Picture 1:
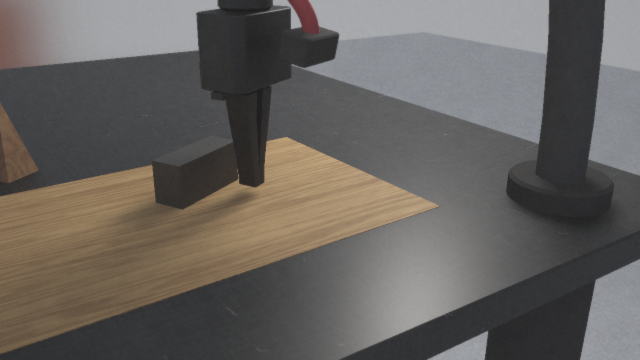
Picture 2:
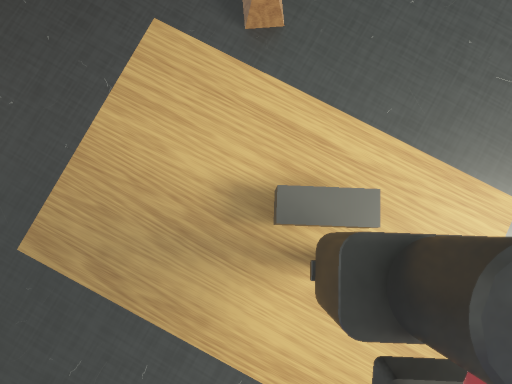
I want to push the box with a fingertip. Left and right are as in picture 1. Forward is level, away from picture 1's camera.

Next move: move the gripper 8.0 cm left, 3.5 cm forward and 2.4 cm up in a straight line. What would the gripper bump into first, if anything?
The box
